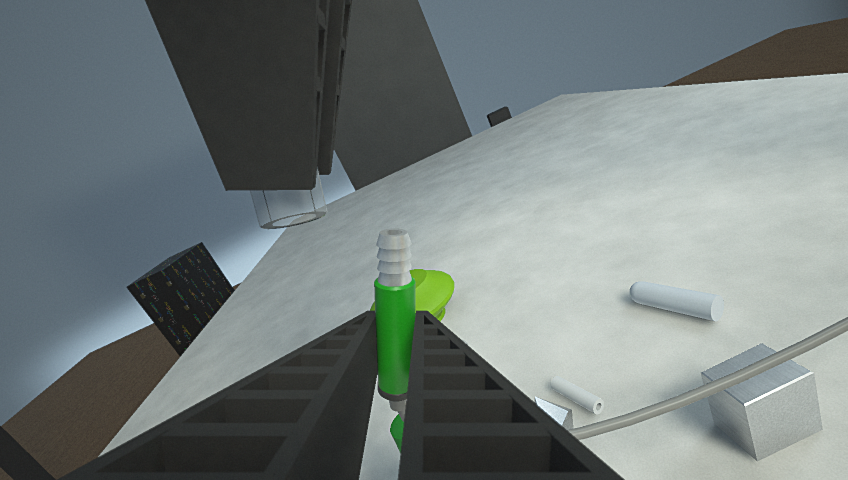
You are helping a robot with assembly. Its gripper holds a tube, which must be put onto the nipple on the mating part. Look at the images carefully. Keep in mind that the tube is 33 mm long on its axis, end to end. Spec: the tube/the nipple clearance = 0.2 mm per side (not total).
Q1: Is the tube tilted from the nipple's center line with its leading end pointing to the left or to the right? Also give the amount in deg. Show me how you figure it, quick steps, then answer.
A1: Leading end at [294, 219]
10 mm back along its center line: [283, 174]
If it were straight, that would be at [290, 174]
The difference has a component of 7.3 px to the left
At about 4.9 px/mm, that's 7.3 / 4.9 = 1.5 mm
Its tail end leans asin(1.5 / 10) = 9° that way, so its leading end points to the right
Answer: right, 9°

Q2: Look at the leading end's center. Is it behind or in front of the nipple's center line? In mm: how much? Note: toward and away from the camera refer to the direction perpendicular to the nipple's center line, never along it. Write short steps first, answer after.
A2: Leading end at [294, 219], nipple at [393, 232]
Gap along the axis ≈ 7.6 mm
Pushed straight on, it lands at [297, 252]
Its miss has a component of 14.0 px toward the viewer
Scale that way ≈ 1.27 px/mm
Offset = 14.0 / 1.27 = 11.0 mm
Answer: in front, 11.0 mm

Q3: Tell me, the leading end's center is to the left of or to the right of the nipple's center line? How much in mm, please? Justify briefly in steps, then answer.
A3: Leading end at [294, 219], nipple at [393, 232]
Gap along the axis ≈ 7.6 mm
Pushed straight on, it lands at [297, 252]
Its miss has a component of 96.3 px to the left
Scale that way ≈ 4.17 px/mm
Offset = 96.3 / 4.17 = 23.1 mm
Answer: left, 23.1 mm
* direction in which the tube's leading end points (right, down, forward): [0.16, 0.95, 0.25]
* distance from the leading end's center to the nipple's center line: 25.6 mm
